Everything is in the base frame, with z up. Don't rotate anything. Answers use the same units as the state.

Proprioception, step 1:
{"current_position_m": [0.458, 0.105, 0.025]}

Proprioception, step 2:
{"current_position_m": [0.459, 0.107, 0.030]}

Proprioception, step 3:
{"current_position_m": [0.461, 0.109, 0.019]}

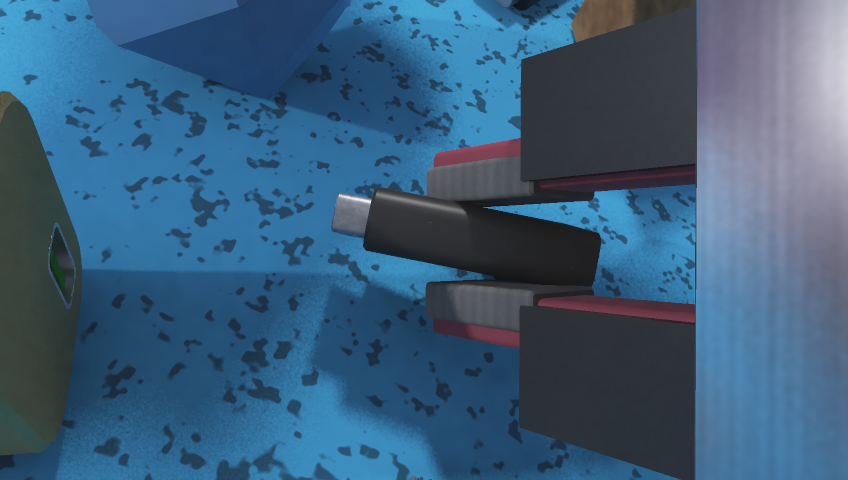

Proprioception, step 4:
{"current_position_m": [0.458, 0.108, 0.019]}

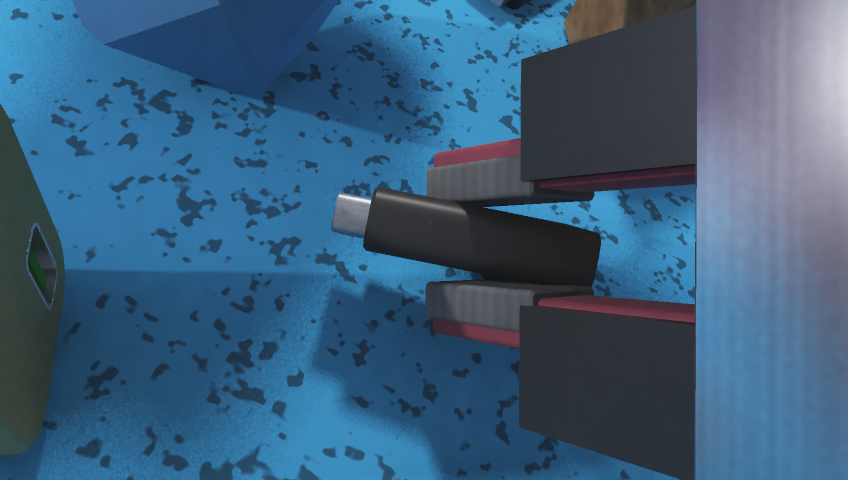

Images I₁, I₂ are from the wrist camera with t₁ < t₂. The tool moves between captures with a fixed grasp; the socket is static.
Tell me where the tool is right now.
[0.458, 0.108, 0.019]
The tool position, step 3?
[0.461, 0.109, 0.019]
